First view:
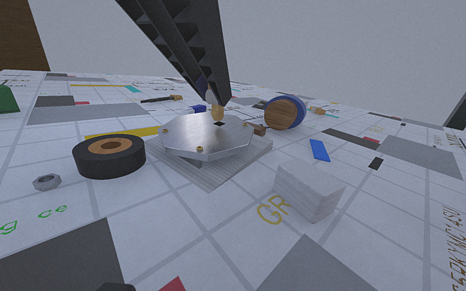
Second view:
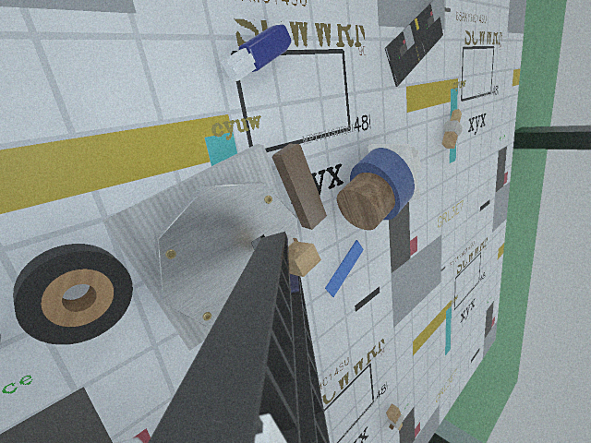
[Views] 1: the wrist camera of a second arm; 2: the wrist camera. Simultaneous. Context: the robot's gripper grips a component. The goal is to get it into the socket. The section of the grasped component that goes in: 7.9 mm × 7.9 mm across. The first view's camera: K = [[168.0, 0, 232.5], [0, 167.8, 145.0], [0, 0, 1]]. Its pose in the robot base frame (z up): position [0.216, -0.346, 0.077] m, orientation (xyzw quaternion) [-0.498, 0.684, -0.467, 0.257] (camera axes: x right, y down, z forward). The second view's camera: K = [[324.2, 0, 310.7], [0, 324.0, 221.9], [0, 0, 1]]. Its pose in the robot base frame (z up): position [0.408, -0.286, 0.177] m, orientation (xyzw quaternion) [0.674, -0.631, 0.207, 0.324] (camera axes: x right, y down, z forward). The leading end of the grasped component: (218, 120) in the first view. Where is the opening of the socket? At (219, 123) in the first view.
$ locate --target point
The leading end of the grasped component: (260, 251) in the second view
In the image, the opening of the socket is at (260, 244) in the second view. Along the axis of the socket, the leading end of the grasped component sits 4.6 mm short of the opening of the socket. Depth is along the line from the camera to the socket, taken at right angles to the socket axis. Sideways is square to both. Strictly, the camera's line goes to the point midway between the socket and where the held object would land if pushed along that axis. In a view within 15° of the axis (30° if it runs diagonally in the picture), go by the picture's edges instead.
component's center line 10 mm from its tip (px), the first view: (217, 110)
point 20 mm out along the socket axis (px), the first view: (219, 103)
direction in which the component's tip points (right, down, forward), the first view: [0.00, 0.94, 0.33]
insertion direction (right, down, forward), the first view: [-0.05, 0.86, 0.51]
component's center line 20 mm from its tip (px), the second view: (280, 254)
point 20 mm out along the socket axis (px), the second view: (278, 254)
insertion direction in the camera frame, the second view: [-0.61, -0.23, 0.76]
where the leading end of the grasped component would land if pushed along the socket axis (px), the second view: (256, 248)
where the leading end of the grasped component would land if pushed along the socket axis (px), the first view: (218, 124)

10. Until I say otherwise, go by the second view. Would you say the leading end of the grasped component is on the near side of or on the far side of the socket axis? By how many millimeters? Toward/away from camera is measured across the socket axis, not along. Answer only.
0.7 mm to the near side

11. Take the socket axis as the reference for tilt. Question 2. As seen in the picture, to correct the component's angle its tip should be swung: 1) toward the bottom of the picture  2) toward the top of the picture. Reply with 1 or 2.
2

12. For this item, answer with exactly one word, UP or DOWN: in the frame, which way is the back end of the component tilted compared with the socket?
UP

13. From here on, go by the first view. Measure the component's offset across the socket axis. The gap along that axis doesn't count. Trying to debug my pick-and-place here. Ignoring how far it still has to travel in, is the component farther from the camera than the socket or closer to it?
Closer

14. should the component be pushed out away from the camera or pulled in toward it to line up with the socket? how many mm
pushed out away from the camera, 3.1 mm
